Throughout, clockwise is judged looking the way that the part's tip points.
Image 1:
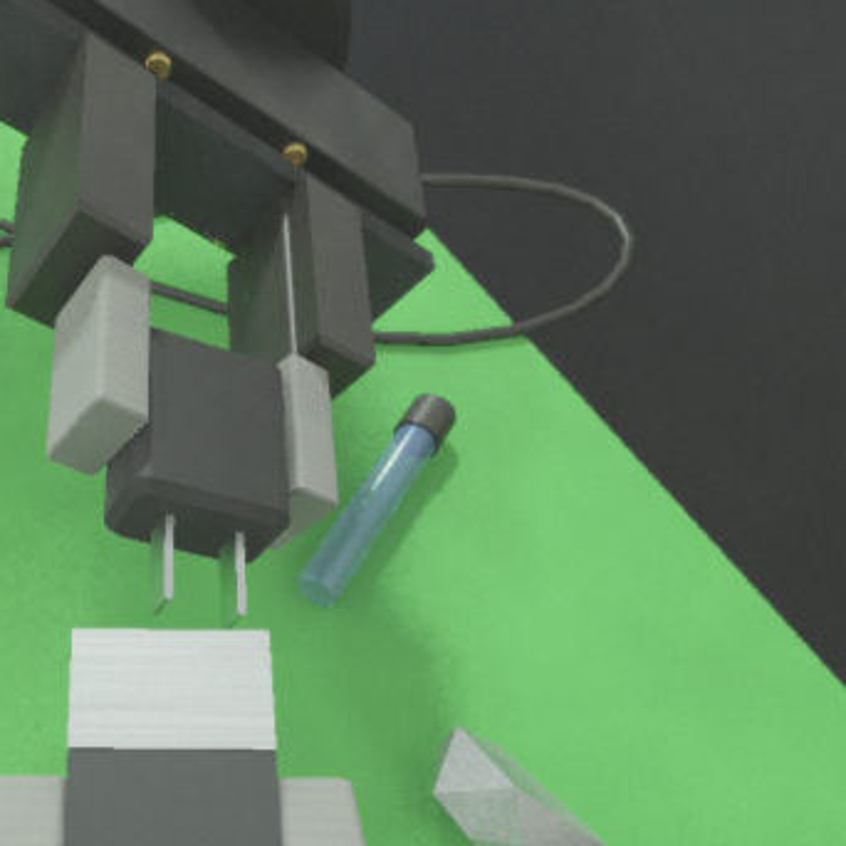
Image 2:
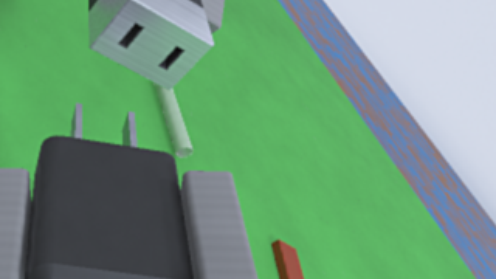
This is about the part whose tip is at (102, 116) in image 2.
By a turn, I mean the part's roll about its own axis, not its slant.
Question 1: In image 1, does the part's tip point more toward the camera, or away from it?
Toward
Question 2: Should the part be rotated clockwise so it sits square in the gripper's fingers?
No
